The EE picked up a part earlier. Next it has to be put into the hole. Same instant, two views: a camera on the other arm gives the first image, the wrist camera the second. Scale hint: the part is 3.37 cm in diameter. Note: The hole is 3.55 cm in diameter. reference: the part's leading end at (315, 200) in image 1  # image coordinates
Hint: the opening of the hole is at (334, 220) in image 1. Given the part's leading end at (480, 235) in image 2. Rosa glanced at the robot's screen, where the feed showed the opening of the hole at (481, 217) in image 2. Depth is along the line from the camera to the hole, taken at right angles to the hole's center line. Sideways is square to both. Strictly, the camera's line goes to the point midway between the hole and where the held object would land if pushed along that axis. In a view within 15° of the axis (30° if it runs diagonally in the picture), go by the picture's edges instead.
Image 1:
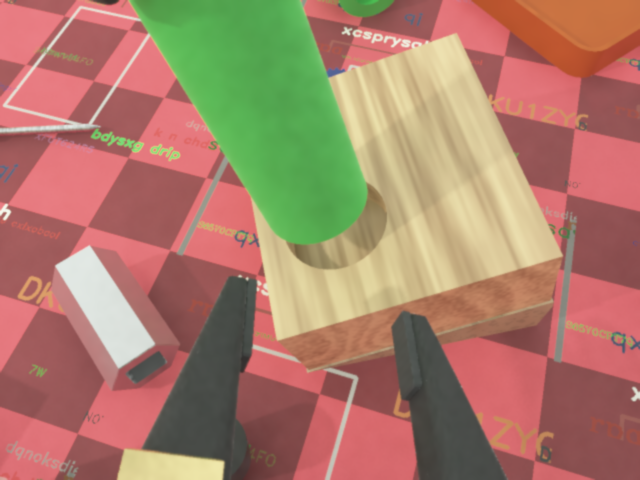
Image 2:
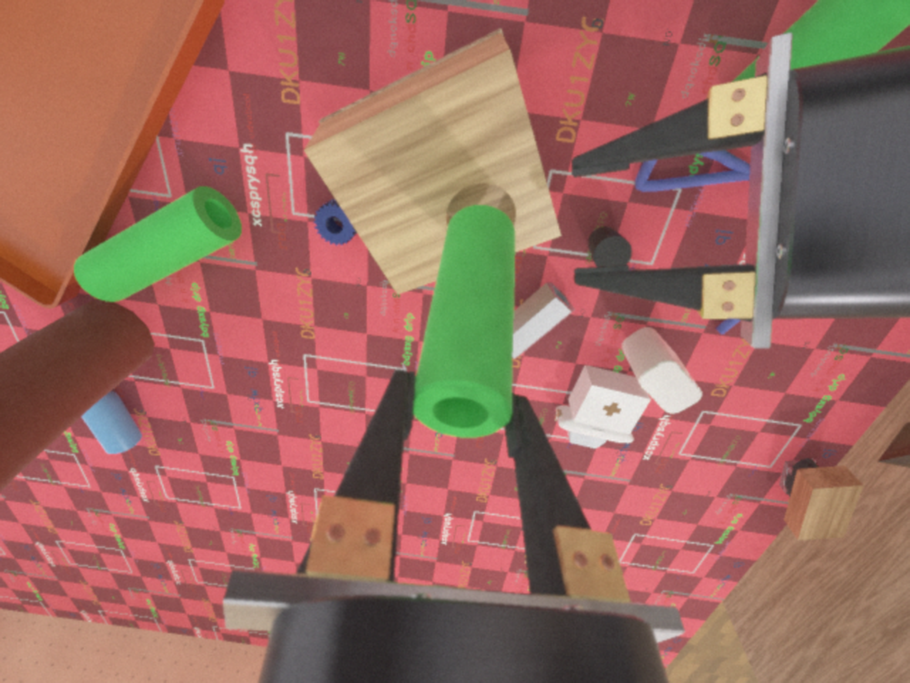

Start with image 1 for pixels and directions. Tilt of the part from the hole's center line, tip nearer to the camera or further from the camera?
nearer
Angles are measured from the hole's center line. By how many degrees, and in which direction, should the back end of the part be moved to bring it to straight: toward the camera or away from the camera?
8.4°, toward the camera
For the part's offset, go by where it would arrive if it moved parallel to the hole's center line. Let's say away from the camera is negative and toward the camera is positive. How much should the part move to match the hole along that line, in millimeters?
+2.5 mm
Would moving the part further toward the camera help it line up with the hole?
Yes
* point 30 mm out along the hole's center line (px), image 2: (485, 249)
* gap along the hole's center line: 12.3 mm
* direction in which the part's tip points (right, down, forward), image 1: [0.29, 0.55, 0.78]
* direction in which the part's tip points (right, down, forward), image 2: [0.11, -0.74, 0.66]
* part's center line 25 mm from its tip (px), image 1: (289, 146)
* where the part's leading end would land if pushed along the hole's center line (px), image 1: (324, 218)
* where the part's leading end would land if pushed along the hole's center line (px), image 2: (479, 223)
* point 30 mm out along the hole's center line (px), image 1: (310, 172)
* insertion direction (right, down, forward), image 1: [0.25, 0.44, 0.86]
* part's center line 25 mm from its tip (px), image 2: (477, 267)
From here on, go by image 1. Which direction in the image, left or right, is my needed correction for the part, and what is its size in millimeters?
Right, 2.4 mm
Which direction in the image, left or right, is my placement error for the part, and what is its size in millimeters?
Left, 2.4 mm
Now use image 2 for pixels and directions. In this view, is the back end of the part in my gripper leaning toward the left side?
Yes
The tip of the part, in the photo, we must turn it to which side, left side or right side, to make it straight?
left
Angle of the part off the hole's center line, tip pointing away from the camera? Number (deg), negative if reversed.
-2.8
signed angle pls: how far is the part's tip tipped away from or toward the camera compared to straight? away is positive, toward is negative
-2.8°
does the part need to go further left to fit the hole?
no
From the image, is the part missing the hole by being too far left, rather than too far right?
Yes
